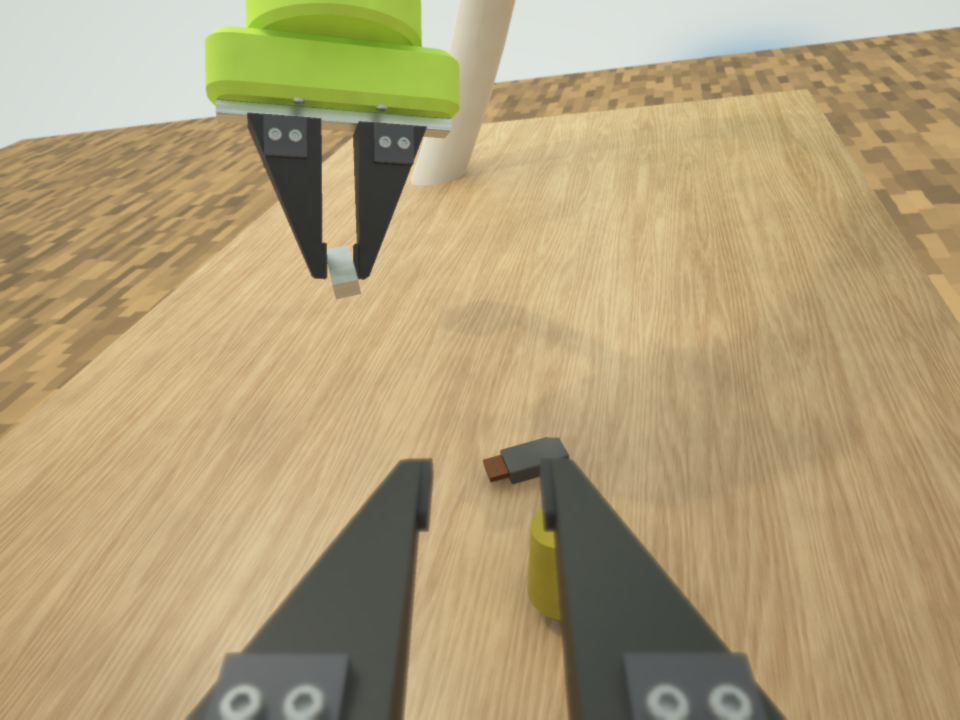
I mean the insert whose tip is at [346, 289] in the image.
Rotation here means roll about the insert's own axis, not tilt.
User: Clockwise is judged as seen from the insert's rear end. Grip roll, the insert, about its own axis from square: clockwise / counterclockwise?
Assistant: Clockwise
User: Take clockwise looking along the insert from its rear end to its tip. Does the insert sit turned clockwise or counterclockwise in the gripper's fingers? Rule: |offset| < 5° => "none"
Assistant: Clockwise
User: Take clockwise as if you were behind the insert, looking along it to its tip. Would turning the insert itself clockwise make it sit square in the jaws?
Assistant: No
